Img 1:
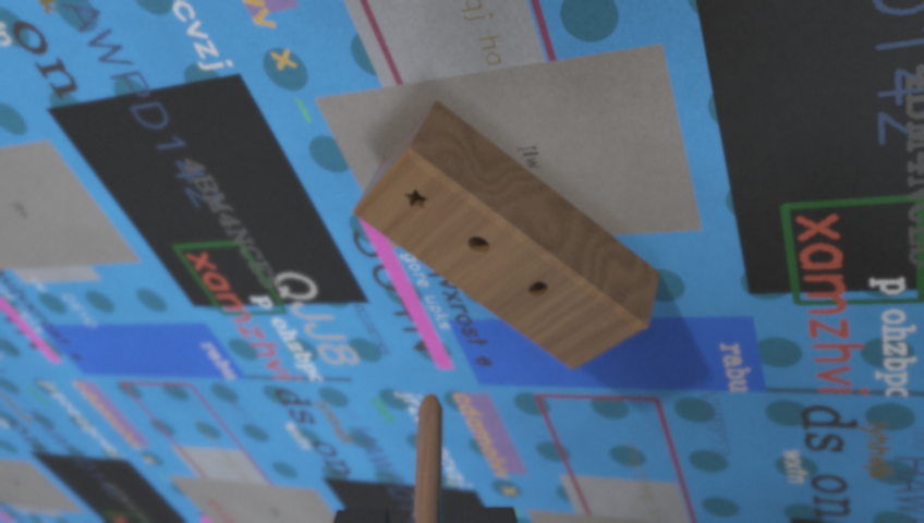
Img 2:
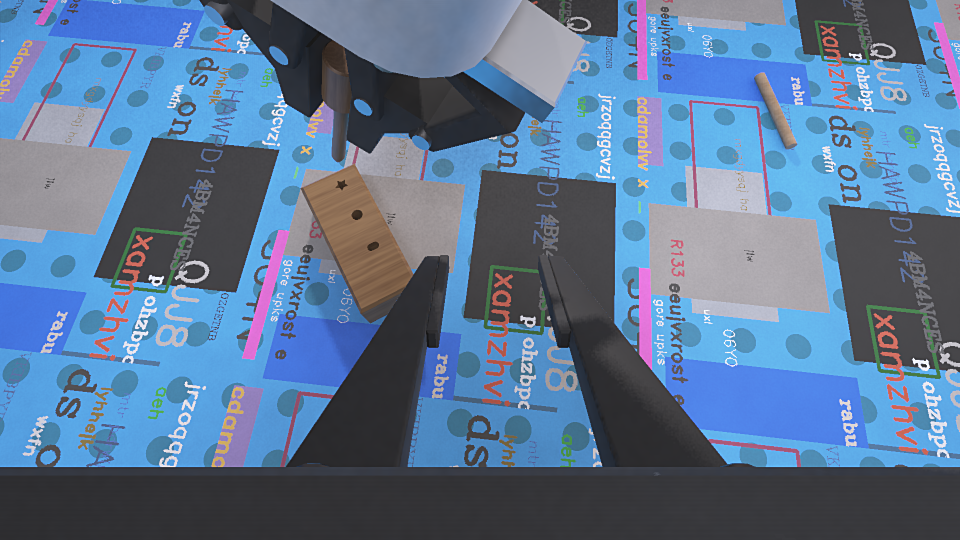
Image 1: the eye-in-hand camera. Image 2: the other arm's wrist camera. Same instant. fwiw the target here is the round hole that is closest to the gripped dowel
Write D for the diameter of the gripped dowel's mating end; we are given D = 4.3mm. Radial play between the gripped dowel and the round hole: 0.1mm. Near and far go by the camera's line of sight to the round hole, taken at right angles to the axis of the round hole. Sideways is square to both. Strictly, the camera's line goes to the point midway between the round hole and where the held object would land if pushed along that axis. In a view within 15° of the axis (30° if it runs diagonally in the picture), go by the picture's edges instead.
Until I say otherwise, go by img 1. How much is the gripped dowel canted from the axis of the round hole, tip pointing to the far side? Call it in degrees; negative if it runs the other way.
11.1

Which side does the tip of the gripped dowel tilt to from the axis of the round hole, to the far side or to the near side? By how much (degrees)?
Far side, 11.1°

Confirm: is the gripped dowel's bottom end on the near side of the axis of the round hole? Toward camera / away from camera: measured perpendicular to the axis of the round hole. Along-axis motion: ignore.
Yes

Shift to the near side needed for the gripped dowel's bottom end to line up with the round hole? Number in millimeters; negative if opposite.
-2.9

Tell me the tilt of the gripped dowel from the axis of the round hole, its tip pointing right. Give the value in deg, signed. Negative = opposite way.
-15.5

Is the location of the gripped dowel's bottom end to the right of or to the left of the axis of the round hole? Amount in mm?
Right, 2.9 mm

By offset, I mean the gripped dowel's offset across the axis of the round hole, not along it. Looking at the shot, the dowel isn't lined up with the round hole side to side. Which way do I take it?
Left
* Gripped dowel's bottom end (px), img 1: (430, 398)
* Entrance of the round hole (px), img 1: (478, 245)
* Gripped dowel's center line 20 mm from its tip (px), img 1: (428, 495)
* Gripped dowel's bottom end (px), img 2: (337, 159)
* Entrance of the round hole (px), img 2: (356, 214)
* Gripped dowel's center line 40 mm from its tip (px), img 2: (344, 80)
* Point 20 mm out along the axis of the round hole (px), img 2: (343, 191)
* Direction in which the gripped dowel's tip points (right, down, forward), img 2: [-0.33, 0.28, 0.90]
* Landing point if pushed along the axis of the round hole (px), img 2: (366, 214)
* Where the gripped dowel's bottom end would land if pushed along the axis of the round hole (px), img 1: (495, 241)

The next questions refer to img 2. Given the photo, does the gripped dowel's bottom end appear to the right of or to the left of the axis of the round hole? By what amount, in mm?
Right, 3.6 mm
